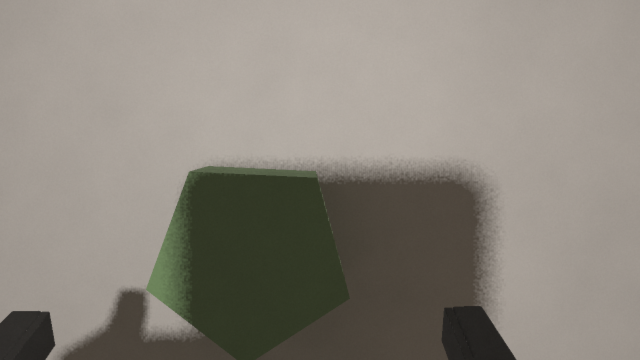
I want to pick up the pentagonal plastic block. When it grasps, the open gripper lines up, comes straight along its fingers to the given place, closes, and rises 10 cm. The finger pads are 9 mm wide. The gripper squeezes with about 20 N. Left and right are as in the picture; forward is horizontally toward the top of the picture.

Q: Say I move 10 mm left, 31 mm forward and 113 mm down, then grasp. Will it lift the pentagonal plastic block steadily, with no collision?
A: Yes
